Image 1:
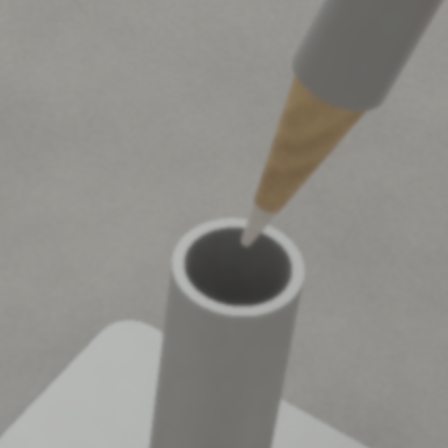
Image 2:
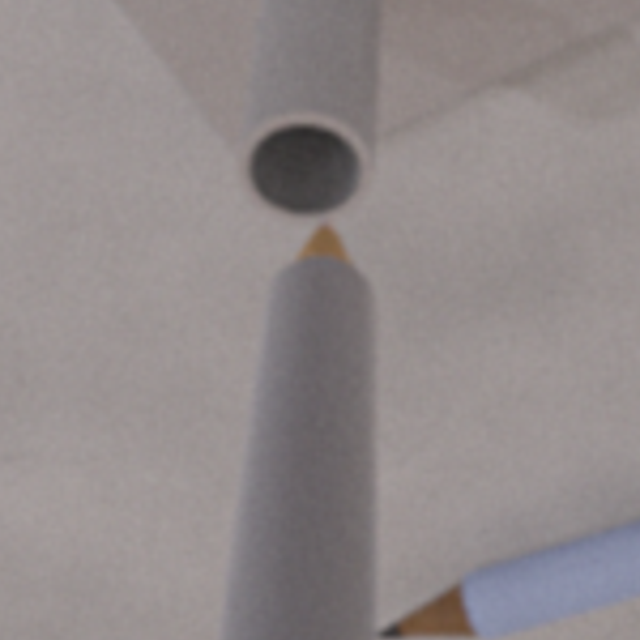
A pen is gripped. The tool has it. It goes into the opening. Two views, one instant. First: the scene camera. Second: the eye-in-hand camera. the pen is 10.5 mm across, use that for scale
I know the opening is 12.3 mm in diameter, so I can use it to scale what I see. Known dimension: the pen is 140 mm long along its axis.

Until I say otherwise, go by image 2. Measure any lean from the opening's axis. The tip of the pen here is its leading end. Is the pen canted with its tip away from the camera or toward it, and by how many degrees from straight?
Tip away from the camera, 18°
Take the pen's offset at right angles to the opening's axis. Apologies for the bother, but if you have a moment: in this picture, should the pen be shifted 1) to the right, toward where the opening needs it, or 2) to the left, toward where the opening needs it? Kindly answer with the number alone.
2
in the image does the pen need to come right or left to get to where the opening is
left
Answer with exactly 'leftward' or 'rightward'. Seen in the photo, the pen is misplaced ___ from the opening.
rightward
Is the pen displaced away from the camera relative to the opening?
Yes
